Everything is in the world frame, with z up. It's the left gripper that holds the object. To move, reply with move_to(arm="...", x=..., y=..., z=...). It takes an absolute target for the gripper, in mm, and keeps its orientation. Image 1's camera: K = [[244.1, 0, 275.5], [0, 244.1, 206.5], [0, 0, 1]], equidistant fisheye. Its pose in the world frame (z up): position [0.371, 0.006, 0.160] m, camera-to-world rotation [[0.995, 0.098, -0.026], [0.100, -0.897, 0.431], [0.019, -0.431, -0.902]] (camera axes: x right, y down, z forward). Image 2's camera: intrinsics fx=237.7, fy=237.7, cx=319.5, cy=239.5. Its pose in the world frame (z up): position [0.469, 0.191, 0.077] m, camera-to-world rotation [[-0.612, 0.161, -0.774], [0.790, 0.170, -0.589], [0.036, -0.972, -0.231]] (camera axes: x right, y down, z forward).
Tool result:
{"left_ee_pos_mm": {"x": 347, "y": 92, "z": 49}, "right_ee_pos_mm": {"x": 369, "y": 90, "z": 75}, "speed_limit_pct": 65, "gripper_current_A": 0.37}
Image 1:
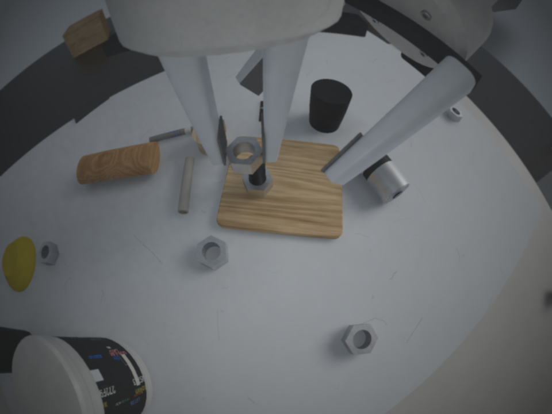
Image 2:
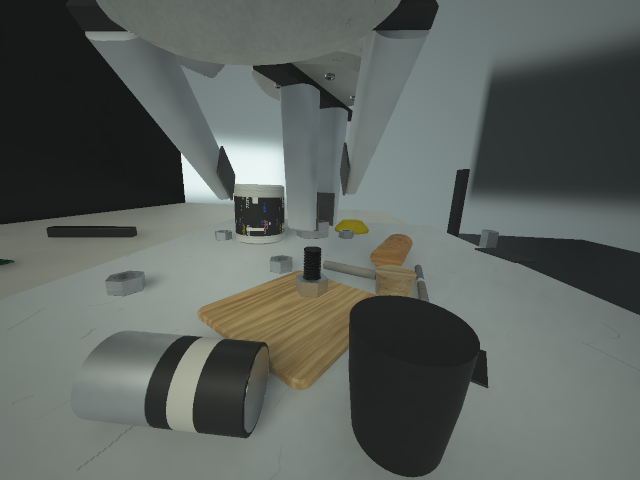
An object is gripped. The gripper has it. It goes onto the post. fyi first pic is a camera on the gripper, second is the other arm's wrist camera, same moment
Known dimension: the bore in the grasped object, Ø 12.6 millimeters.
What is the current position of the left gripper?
{"x": 347, "y": 92, "z": 49}
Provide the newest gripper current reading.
0.37 A
